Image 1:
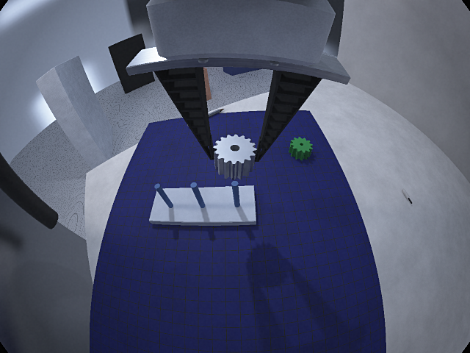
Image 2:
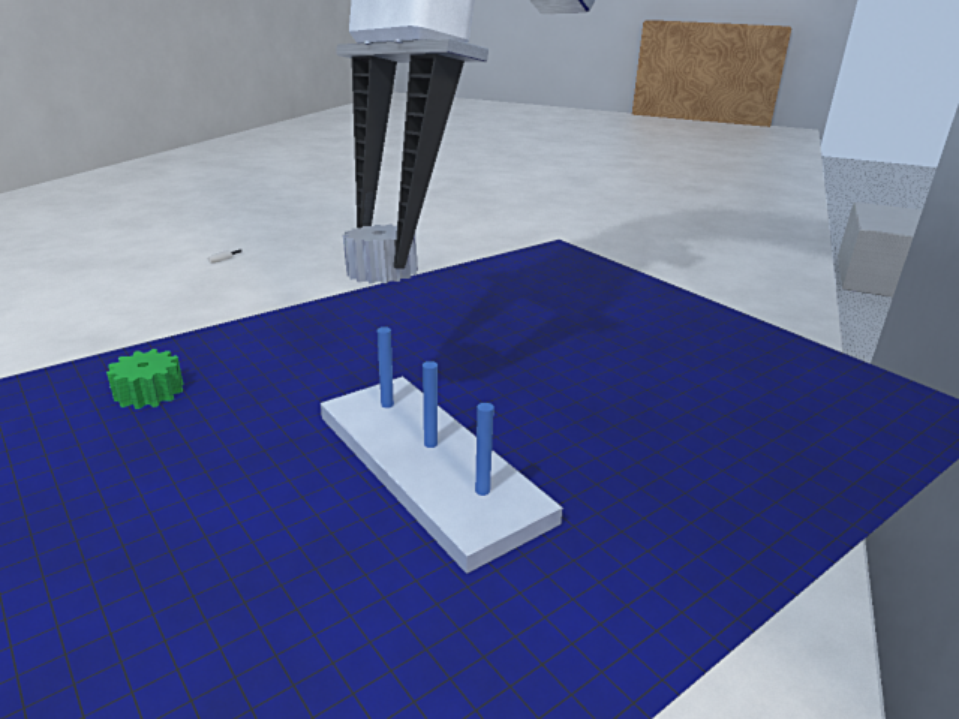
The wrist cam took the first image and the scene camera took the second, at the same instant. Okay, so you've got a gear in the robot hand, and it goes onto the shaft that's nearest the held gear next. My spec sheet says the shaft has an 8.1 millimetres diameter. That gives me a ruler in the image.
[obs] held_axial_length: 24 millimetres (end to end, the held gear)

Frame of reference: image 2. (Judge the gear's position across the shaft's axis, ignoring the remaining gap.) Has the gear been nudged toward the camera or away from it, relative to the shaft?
Away from it
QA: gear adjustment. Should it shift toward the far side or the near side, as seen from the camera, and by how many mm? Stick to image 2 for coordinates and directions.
Near side, 2.6 mm
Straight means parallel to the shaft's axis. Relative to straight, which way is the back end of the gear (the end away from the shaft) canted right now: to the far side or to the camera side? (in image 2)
Far side
